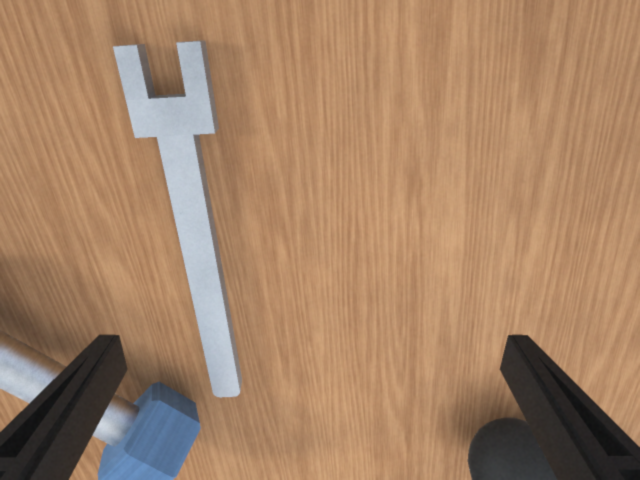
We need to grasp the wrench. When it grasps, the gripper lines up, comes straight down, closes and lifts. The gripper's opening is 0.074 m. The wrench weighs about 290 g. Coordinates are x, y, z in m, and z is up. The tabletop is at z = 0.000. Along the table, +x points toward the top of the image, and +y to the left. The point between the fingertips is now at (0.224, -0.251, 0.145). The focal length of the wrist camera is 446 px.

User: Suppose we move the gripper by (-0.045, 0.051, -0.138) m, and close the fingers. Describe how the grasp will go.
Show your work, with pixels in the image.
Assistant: Open fingertips: (145, 241) and (288, 241)
Their height above the table: 0.006 m
Way in: clear.
The fingers overlap it by 0.004 m from their tips.
Width at the pads: 0.016 m
Once gripped, the pads press on it head-on.
Weight: about 290 g
Center of mass: (197, 234), 0.004 m horizontally from the middle of where it's gripped
The pads can hold that.
Answer: It's held firmly, and lifts cleanly.
